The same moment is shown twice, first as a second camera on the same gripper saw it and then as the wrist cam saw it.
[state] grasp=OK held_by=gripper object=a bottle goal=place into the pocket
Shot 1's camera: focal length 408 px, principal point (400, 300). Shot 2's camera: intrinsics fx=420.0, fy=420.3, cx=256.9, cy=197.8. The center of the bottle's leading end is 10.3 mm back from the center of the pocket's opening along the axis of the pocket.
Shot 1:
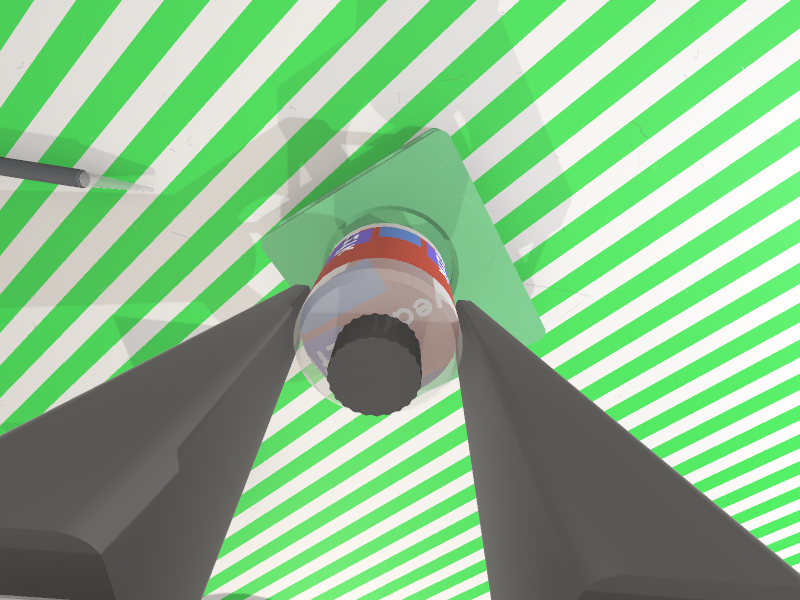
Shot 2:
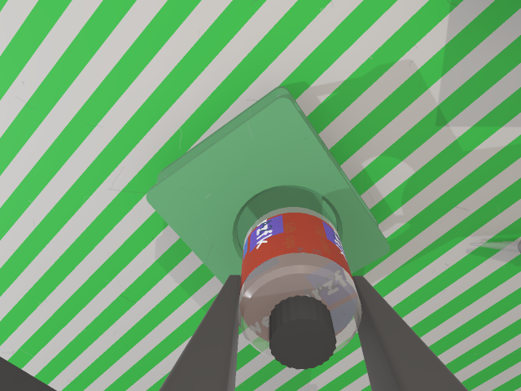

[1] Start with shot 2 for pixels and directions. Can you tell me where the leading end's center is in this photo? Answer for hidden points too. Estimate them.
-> (291, 248)
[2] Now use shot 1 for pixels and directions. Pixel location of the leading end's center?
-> (386, 281)
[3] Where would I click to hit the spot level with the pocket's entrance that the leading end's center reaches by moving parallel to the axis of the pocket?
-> (387, 271)
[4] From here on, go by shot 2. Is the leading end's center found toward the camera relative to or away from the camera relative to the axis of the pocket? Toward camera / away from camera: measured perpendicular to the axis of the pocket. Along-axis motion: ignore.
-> away
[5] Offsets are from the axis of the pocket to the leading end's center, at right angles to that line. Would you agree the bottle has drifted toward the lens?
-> No
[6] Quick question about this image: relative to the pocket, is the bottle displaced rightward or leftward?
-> It's displaced rightward.
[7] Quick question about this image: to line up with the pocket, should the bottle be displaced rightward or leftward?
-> It should be displaced leftward.
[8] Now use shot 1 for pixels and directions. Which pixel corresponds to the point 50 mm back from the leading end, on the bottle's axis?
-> (377, 352)
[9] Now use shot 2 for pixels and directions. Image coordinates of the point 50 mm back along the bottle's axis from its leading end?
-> (300, 320)
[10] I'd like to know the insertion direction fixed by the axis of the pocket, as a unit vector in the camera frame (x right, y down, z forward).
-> [0.01, -0.42, 0.91]
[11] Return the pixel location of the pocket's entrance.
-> (287, 235)
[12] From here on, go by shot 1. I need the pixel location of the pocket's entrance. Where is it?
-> (390, 273)
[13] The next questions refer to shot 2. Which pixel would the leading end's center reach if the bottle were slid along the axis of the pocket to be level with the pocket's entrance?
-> (290, 237)
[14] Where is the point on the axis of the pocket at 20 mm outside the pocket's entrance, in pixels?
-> (289, 258)
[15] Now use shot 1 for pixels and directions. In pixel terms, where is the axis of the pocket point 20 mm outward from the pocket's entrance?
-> (388, 294)
